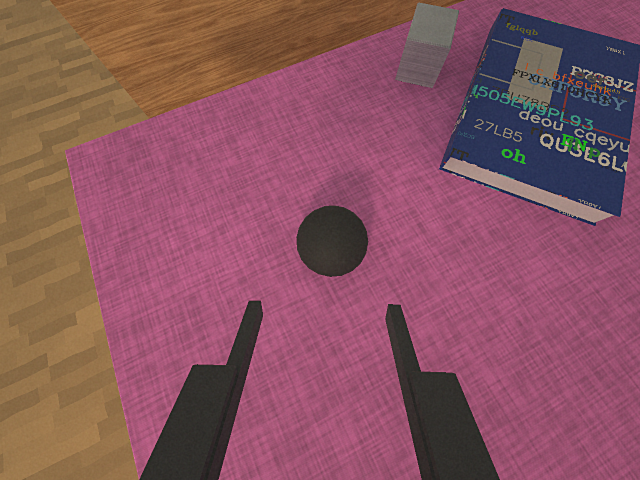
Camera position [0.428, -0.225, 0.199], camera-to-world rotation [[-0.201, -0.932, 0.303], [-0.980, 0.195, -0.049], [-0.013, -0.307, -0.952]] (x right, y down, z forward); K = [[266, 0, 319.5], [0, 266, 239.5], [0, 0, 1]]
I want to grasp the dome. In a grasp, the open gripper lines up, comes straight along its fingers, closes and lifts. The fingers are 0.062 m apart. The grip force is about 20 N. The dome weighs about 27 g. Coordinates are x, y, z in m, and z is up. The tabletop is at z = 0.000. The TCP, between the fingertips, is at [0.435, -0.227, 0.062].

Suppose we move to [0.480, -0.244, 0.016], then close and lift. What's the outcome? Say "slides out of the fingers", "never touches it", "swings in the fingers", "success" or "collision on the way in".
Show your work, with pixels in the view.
Open fingertips: [291, 244] and [378, 246]
Their height above the table: 0.016 m
Way in: clear.
The fingers overlap it by 0.011 m from their tips.
They meet a corner or a slope.
That's too steep for friction to hold.
Answer: slides out of the fingers
